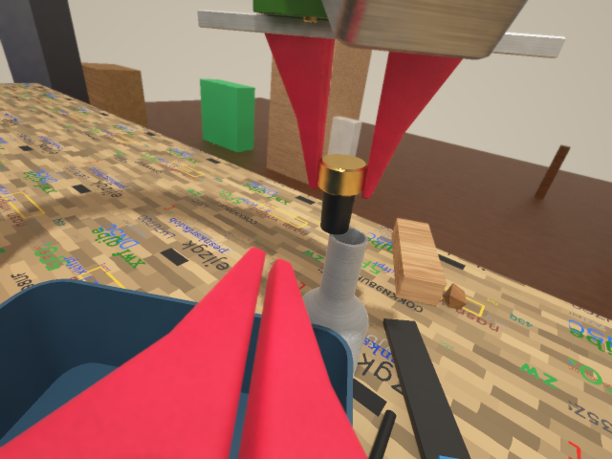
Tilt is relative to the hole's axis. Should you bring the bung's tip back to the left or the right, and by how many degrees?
The left, 2°
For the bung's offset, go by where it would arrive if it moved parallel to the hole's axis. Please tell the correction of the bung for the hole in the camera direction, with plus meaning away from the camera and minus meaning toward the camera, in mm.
-5.3 mm
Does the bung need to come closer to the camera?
Yes.
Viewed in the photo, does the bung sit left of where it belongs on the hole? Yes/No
Yes
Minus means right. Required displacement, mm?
-8.1 mm
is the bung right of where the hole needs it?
no
